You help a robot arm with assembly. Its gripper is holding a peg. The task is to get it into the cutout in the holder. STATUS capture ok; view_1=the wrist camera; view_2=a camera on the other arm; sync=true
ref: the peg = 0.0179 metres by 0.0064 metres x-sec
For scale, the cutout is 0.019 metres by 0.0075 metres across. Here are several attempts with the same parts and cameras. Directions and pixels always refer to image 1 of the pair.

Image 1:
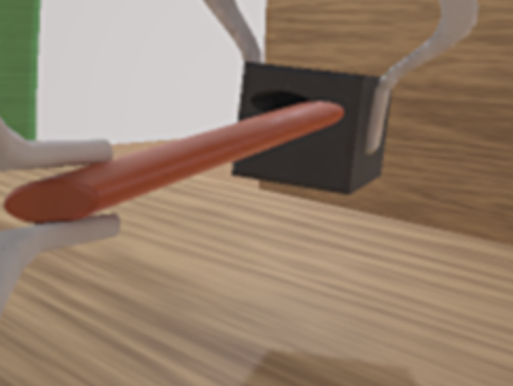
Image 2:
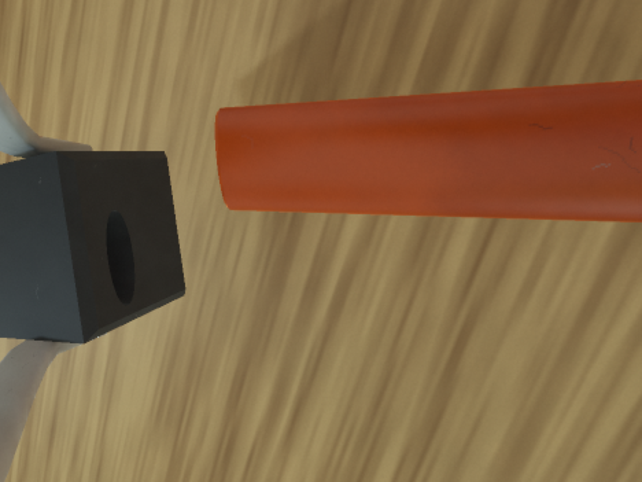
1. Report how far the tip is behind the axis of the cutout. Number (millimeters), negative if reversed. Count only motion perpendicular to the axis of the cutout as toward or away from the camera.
-15
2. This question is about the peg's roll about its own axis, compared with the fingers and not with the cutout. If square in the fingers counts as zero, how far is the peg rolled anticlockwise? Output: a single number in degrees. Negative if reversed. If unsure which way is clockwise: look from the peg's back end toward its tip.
-1
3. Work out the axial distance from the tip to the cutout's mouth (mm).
25 mm

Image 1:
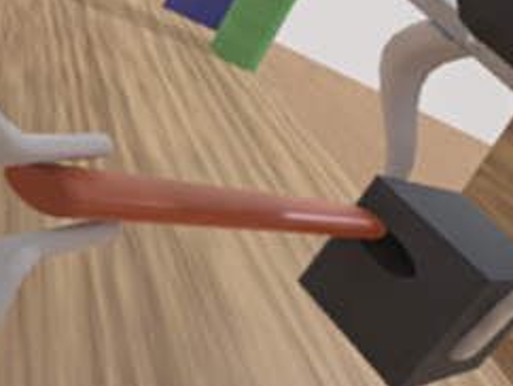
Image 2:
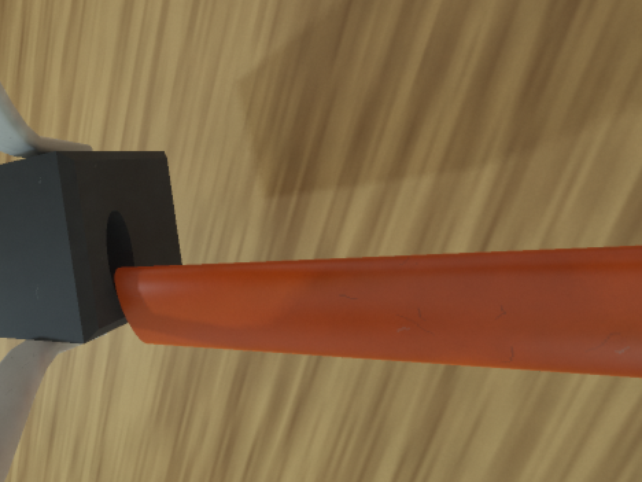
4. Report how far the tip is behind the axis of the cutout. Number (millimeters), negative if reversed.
8
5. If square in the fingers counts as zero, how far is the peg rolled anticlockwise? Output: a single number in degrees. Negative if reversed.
-22
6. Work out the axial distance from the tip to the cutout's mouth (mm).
1 mm

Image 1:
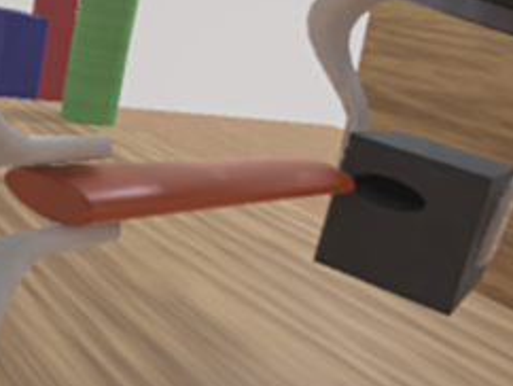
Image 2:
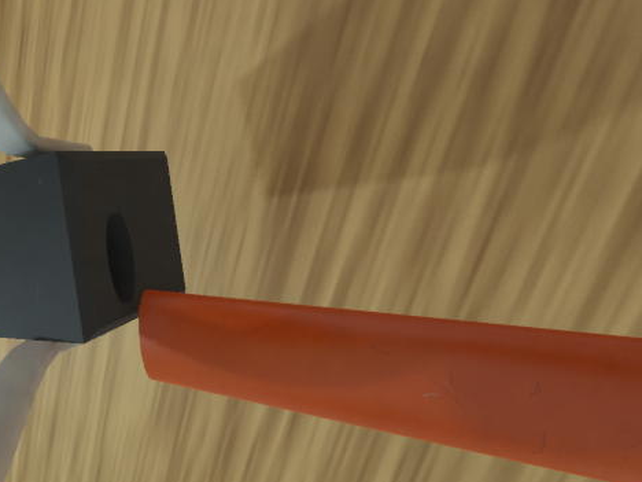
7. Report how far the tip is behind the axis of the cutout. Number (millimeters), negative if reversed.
14
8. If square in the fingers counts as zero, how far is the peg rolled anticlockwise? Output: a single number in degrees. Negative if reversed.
-24
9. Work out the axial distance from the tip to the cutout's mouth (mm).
3 mm
